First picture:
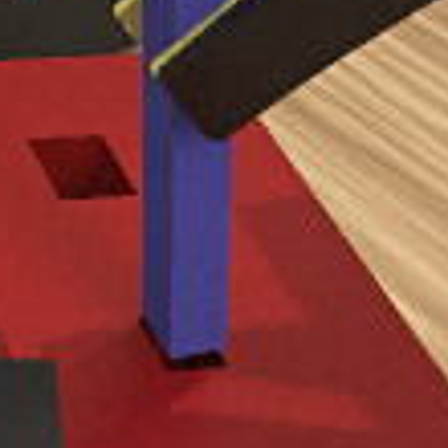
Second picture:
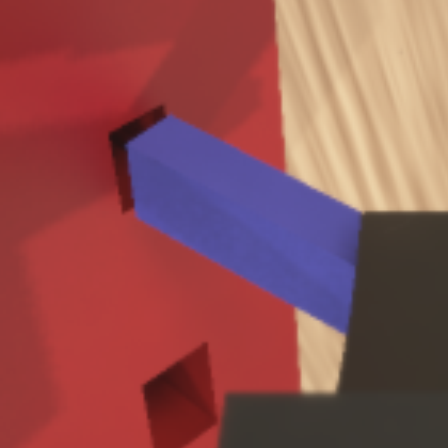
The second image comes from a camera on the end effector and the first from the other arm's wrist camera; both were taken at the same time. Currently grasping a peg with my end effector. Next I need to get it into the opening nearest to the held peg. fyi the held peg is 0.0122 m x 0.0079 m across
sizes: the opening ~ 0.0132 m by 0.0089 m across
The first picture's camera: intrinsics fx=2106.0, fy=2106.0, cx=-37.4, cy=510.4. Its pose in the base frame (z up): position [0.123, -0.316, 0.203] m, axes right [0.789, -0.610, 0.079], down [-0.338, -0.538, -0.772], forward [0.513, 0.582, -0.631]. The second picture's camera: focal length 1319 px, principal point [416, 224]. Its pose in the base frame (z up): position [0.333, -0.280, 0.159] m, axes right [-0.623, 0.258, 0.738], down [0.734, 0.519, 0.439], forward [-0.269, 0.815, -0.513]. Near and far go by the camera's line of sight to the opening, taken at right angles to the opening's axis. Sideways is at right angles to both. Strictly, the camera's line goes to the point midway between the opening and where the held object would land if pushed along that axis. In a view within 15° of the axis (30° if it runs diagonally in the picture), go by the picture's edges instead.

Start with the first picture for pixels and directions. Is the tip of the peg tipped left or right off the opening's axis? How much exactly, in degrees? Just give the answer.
8° right
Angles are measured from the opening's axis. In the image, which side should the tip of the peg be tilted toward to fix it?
Left
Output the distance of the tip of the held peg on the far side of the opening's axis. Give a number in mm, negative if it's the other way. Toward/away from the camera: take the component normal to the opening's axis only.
+0.1
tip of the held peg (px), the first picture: [183, 329]
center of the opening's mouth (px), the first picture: [181, 341]
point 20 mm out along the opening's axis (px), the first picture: [203, 216]
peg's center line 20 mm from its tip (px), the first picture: [185, 201]
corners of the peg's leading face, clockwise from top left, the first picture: [142, 311], [196, 300], [226, 347], [171, 358]
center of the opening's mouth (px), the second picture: [143, 159]
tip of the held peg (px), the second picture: [153, 166]
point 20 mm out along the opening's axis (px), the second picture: [246, 226]
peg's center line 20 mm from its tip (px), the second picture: [271, 230]
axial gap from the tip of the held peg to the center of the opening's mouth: 2.0 mm
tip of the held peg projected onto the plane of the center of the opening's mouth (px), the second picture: [143, 159]
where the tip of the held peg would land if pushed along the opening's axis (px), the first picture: [181, 341]
